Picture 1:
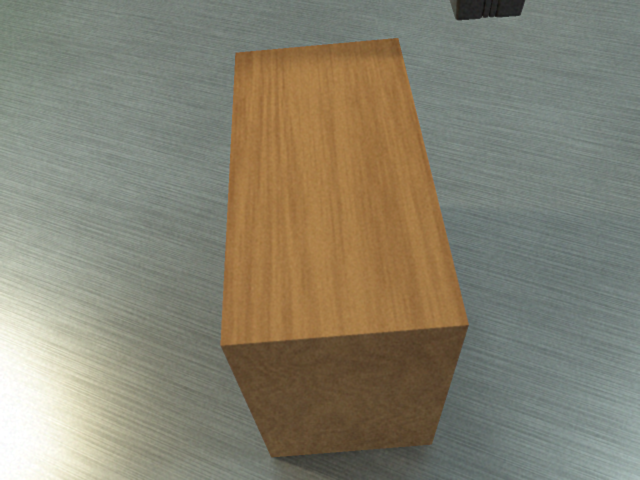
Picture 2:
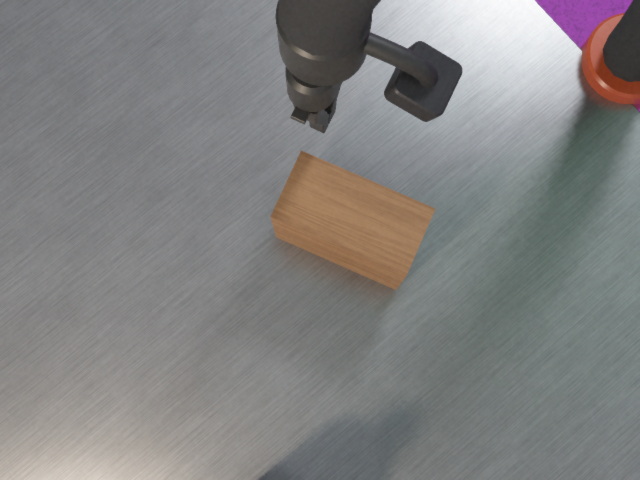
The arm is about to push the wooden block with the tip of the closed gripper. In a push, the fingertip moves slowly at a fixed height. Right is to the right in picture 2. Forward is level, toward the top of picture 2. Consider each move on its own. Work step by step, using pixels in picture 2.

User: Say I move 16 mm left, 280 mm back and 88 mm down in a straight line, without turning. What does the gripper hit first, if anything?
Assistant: Path of the gripper's tip: (322, 118) to (304, 444)
Height above the table: 115 mm to 26 mm
After 48 mm, a finger hits the wooden block at (312, 170).
Answer: The wooden block

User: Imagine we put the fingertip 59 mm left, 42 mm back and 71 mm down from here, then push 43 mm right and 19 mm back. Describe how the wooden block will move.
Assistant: Center of mass: (351, 223)
Path: (259, 184) to (305, 204)
The line of the push goes through the center of mass.
That leaves almost no lever to turn it.
Answer: It slides along with almost no turn.
